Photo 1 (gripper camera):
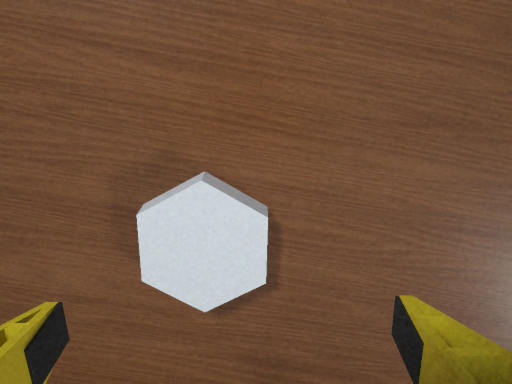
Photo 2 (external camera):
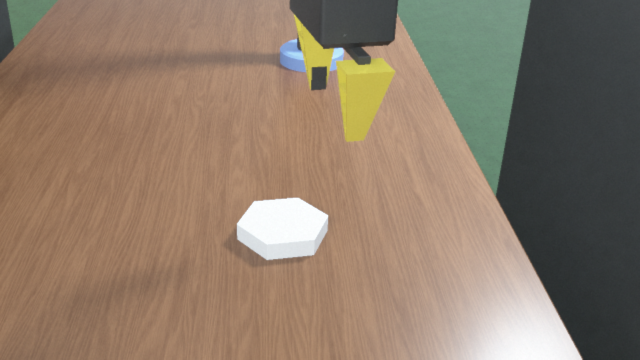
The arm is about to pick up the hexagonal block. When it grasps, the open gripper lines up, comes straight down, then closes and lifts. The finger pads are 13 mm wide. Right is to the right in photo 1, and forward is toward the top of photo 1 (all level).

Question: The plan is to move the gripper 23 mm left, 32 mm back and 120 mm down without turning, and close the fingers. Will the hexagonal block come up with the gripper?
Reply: Yes.
